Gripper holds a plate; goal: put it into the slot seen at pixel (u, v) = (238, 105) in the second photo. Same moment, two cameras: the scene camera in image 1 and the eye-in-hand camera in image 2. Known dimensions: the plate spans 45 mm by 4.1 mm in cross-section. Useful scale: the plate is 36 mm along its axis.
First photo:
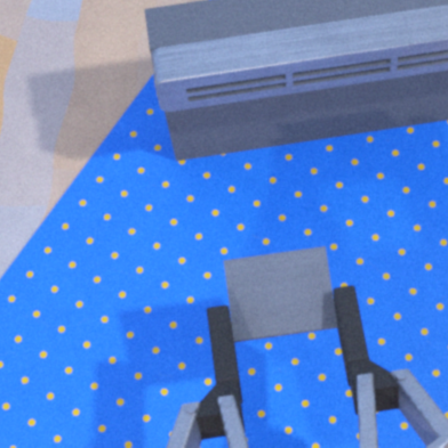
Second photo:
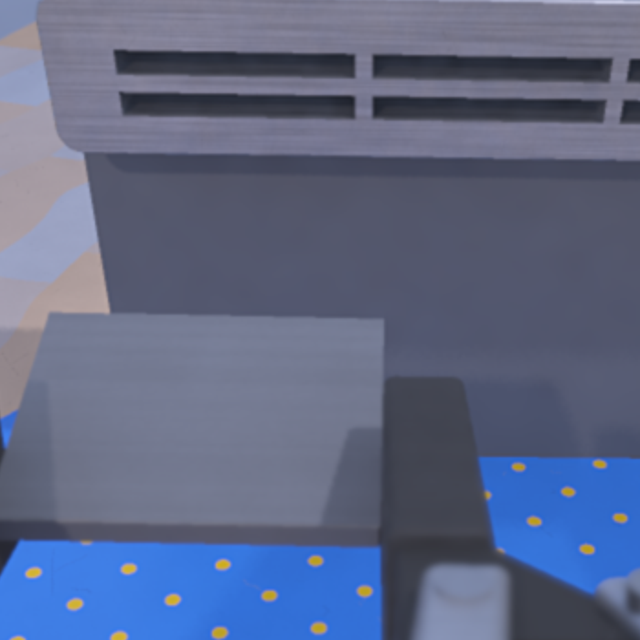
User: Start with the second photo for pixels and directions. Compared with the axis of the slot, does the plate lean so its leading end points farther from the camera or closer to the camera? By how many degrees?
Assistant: 10° closer

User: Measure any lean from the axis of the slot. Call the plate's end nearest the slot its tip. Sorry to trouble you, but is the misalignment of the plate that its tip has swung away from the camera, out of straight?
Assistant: No

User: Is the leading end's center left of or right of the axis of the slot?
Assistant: right

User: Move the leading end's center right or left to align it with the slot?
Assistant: left
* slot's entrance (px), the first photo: [237, 91]
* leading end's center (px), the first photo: [274, 254]
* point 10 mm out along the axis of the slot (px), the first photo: [240, 111]
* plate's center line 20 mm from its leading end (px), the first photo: [280, 298]
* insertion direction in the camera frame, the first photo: [-0.15, -0.90, 0.42]
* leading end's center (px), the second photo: [218, 326]
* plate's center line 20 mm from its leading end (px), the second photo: [200, 433]
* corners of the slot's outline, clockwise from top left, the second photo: [118, 91], [355, 95], [355, 119], [122, 116]
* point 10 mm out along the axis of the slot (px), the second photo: [233, 125]
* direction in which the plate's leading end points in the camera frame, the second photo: [0.01, -0.77, 0.63]
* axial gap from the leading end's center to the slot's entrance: 82.2 mm
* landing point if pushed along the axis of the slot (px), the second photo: [264, 106]
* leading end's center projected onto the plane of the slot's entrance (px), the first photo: [248, 90]

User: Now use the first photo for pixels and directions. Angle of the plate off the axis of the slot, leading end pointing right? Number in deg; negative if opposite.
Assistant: 1
